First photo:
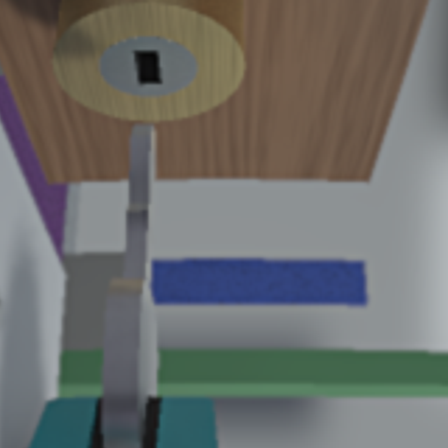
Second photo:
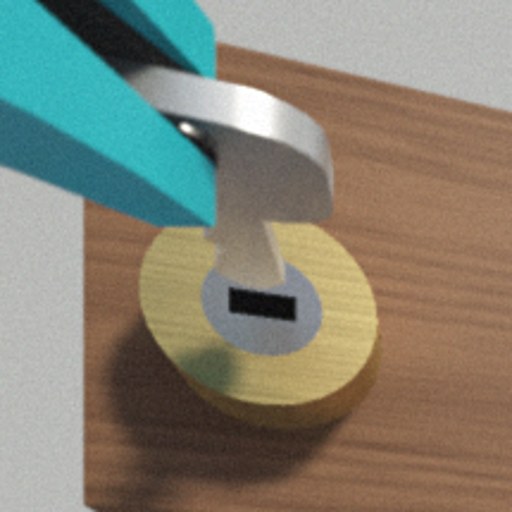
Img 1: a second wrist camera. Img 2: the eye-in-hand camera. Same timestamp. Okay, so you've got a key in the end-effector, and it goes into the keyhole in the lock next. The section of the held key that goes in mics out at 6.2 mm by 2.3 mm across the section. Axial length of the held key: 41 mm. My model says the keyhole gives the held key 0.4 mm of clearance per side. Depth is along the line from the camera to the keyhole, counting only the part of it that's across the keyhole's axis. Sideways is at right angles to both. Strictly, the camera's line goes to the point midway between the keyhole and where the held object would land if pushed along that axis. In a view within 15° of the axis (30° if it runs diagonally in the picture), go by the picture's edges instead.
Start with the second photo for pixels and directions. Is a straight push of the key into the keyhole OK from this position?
Yes. It's lined up and straight, so guide it straight in.
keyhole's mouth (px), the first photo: (148, 67)
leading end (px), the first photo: (144, 129)
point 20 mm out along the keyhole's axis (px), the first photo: (140, 204)
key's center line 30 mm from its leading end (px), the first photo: (133, 369)
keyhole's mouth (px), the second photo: (263, 304)
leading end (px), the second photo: (254, 277)
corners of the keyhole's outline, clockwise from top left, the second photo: (228, 287), (297, 297), (297, 322), (228, 312)
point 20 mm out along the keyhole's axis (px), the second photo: (235, 239)
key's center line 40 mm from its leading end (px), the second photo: (181, 98)
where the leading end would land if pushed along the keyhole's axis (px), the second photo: (266, 305)
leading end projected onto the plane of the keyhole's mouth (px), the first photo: (148, 69)
